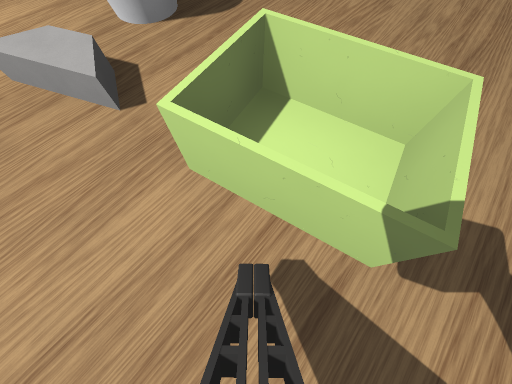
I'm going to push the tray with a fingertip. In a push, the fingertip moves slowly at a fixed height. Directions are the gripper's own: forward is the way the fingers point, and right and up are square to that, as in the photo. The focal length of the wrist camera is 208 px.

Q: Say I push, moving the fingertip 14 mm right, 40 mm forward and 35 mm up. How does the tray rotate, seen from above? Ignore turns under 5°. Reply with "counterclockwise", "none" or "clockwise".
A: clockwise

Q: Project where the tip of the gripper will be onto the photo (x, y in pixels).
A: [282, 160]

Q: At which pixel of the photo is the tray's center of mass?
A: [310, 137]

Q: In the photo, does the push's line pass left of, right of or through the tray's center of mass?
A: Left of it
